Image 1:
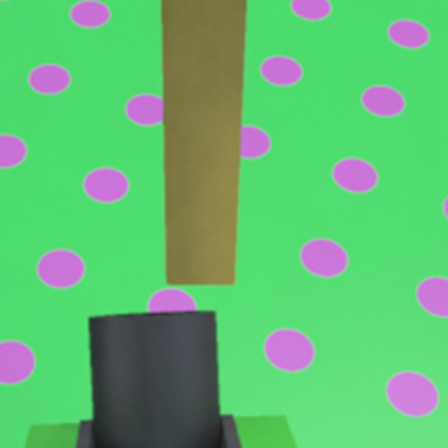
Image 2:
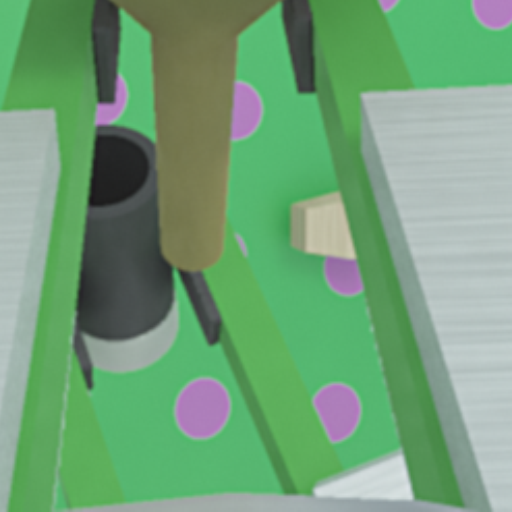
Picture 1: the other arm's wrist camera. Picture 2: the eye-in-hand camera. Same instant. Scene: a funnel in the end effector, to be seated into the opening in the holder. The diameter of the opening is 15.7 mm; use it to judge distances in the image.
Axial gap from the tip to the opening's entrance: 4.4 mm

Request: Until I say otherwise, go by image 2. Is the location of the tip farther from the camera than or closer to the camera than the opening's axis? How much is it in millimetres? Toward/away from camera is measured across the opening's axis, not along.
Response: Closer, 20.8 mm
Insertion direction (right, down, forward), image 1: [0.05, 1.00, 0.06]
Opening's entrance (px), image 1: (151, 313)
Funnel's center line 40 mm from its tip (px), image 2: (194, 44)
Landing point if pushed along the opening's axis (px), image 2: (193, 264)
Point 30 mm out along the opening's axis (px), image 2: (83, 32)
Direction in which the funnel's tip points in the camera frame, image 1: [0.00, 1.00, 0.09]
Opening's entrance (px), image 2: (102, 169)

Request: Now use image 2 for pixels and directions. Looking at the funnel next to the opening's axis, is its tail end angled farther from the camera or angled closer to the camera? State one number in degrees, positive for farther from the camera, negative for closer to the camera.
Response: -0.5
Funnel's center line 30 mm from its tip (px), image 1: (203, 56)
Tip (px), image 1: (200, 284)
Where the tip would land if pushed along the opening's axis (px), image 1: (201, 317)
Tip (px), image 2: (192, 245)

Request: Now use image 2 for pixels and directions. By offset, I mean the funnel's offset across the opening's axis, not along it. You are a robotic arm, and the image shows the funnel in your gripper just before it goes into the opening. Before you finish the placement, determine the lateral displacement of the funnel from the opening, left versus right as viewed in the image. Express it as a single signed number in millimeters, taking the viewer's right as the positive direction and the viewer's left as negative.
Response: +12.7 mm
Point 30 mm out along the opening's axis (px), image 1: (143, 122)

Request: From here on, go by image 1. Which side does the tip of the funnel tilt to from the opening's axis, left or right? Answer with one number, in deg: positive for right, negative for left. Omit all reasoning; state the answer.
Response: -3.0

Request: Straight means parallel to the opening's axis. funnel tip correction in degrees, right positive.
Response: 3.0
